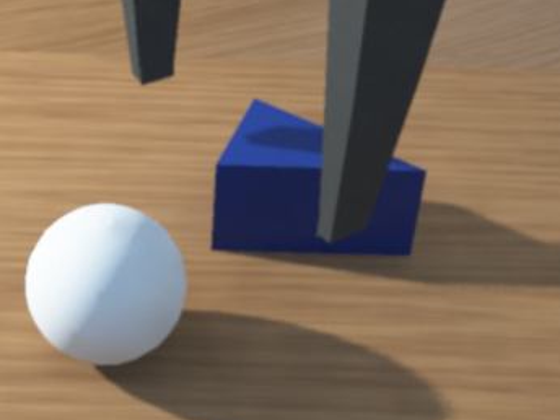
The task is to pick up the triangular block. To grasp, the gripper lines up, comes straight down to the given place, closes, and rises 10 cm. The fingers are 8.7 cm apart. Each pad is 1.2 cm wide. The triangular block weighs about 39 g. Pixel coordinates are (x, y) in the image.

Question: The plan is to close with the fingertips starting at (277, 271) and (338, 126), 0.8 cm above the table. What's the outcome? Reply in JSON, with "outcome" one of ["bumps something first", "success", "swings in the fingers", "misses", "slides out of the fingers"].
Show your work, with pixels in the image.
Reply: Way in: clear.
The fingers overlap it by 2.6 cm from their tips.
Width at the pads: 2.9 cm
Once gripped, the pads press on it about 20° from head-on.
Weight: about 39 g
Center of mass: (293, 186), 0.4 cm horizontally from the middle of where it's gripped
The pads can hold that.
Answer: {"outcome": "success"}
